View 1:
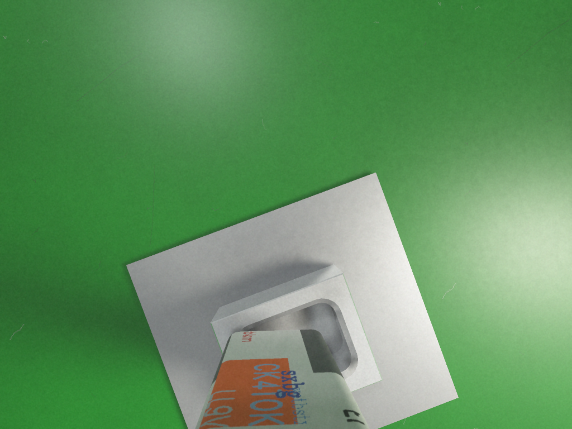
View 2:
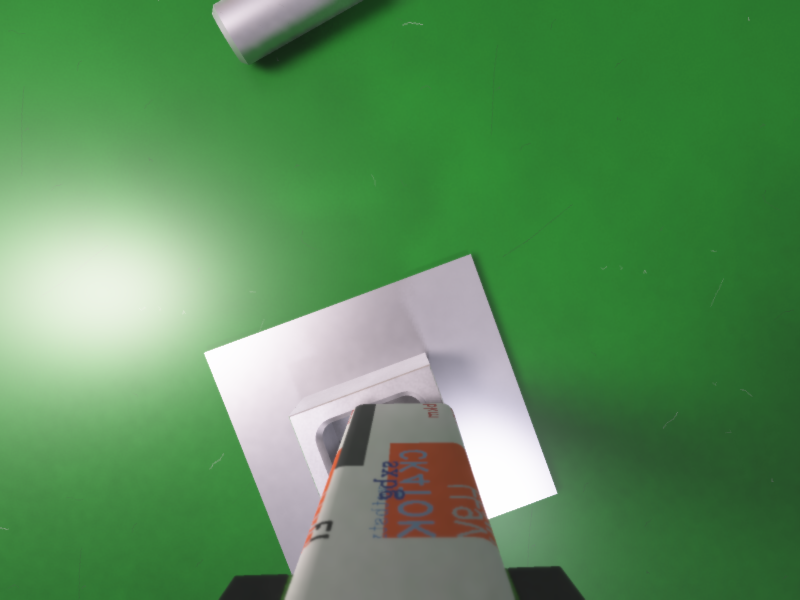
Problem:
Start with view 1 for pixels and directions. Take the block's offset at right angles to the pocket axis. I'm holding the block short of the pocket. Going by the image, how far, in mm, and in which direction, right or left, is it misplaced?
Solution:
8 mm, left

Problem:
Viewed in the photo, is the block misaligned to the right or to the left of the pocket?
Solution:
Left

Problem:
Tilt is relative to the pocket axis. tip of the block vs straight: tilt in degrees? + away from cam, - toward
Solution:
+3°

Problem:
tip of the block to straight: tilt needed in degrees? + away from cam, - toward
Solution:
-3°

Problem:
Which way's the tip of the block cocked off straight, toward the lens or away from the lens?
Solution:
Away

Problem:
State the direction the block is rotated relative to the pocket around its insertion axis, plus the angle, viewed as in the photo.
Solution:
clockwise, 19°

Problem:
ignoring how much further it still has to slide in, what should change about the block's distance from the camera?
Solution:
make it closer

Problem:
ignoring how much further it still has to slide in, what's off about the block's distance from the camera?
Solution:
it's too far
